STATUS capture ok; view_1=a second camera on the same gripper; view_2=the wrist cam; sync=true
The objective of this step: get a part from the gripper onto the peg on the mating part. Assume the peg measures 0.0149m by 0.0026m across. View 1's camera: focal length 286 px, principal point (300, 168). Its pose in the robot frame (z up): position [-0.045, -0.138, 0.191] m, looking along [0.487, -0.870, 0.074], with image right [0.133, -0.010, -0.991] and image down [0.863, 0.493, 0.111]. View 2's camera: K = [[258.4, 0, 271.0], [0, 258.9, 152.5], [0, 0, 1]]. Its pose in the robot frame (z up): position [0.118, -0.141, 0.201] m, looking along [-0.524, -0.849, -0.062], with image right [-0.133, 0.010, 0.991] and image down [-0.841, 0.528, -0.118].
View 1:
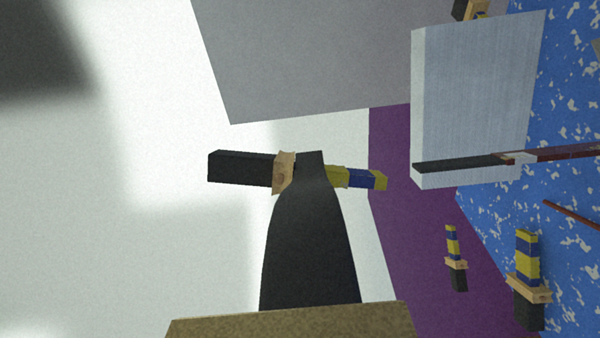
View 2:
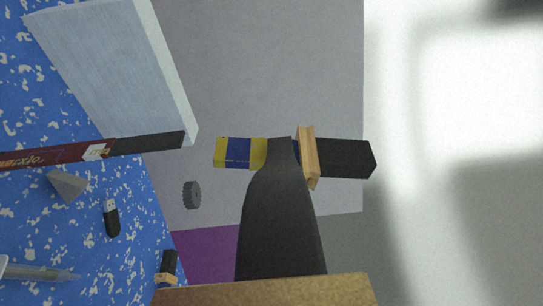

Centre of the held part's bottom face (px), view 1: (382, 180)
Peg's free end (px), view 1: (415, 168)
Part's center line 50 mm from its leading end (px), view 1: (292, 171)
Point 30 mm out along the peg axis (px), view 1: (365, 173)
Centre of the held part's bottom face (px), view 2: (215, 151)
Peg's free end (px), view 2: (182, 138)
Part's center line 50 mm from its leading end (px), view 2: (299, 156)
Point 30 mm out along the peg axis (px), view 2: (228, 133)
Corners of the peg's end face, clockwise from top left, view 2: (184, 129), (185, 132), (181, 148), (179, 145)
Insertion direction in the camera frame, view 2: [-0.99, 0.12, 0.06]
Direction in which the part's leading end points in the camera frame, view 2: [-1.00, -0.05, -0.07]
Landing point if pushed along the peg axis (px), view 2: (177, 156)
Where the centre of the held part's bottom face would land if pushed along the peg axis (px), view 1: (425, 175)

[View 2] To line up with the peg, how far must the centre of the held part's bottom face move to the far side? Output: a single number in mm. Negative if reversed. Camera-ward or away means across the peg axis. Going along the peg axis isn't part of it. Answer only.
11.2

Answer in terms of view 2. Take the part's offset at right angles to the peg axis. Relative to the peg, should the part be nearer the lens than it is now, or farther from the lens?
Farther

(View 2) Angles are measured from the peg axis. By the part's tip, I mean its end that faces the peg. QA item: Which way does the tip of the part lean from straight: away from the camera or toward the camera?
The tip leans 7.1° toward the camera.

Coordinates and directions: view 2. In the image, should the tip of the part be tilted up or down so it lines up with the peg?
down

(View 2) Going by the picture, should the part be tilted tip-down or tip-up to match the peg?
tip-down

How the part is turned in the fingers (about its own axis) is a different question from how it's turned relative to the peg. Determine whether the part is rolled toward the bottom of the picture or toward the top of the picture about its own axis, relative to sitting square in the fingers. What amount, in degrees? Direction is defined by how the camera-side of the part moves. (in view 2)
Down, 19.2°
